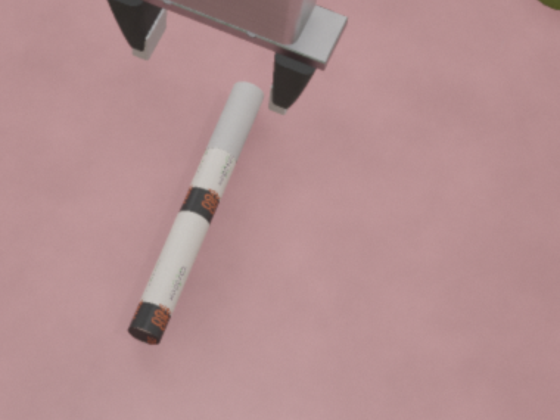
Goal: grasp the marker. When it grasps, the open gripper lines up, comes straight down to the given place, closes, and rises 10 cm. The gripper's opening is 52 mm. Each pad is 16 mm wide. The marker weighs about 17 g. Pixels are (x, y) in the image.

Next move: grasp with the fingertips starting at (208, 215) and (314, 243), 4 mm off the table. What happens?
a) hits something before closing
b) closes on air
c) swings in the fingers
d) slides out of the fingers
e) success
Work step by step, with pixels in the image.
Way in: a finger hits the marker at (192, 217).
Answer: a
